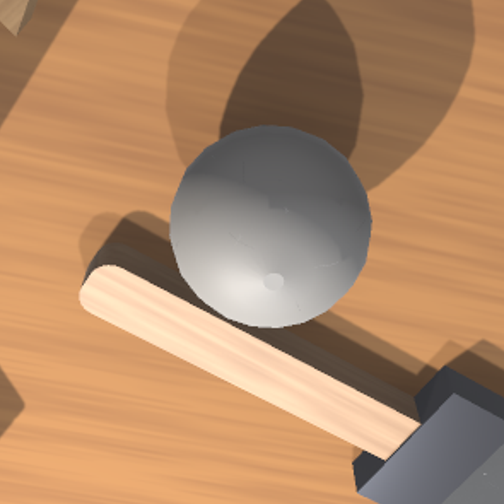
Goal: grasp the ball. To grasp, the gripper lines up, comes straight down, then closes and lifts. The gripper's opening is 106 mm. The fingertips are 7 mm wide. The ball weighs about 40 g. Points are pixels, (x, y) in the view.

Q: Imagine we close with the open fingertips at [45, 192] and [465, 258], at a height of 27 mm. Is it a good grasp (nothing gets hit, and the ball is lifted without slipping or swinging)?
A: Yes
